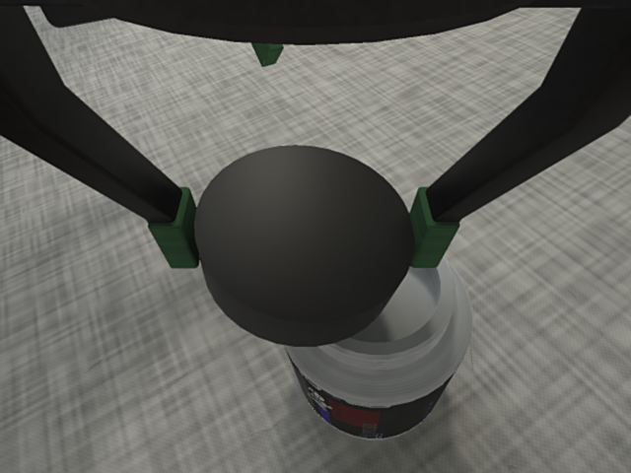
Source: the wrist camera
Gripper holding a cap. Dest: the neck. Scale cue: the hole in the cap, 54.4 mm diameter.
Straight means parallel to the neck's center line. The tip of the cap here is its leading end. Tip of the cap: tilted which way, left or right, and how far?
12.6° to the left
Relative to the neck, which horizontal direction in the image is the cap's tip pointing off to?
Left
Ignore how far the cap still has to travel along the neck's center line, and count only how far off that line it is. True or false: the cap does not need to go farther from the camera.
True
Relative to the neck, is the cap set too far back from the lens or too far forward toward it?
Too far back from the lens, 1.0 mm.
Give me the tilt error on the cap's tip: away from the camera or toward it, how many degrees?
Away from the camera, 3.2°
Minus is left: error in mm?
-21.6 mm
